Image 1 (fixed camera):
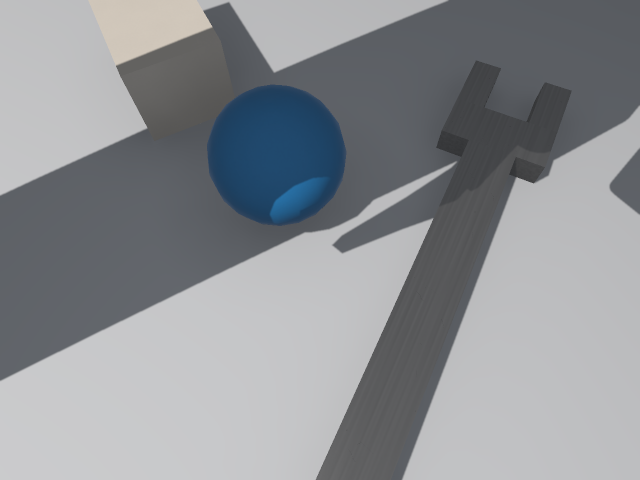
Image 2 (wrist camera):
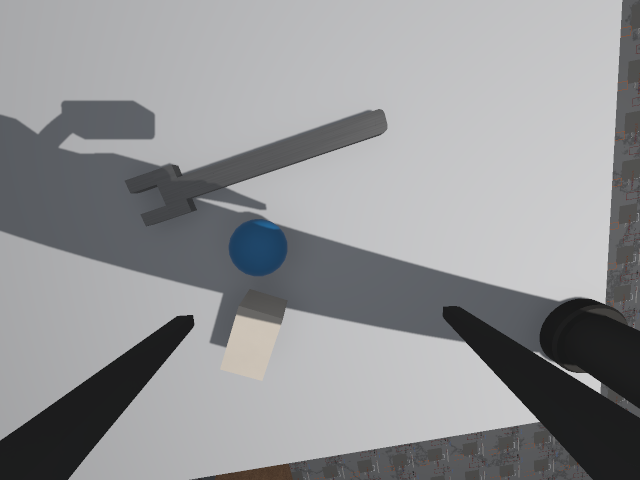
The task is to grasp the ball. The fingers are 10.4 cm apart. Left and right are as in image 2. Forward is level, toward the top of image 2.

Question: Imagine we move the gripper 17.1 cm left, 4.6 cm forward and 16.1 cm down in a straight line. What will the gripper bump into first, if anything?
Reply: Nothing
